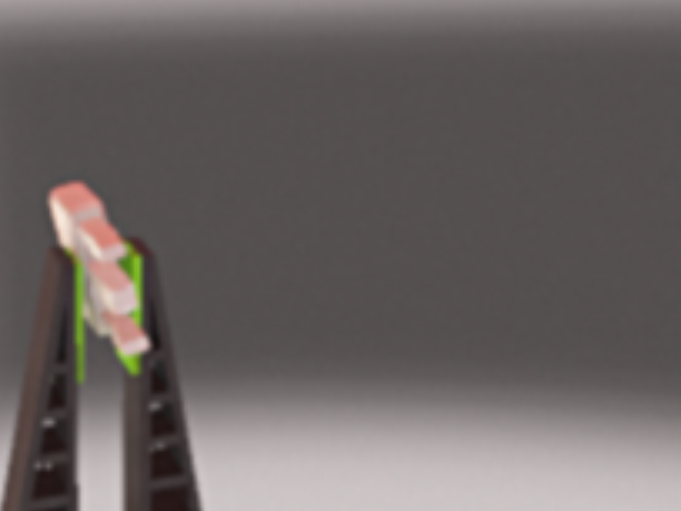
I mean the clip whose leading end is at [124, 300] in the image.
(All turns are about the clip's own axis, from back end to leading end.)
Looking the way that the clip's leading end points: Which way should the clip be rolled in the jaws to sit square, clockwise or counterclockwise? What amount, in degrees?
counterclockwise, 13 degrees
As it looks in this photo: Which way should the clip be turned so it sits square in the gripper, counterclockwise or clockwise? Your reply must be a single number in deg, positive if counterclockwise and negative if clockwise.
-13
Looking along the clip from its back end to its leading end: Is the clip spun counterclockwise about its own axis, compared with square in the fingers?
no
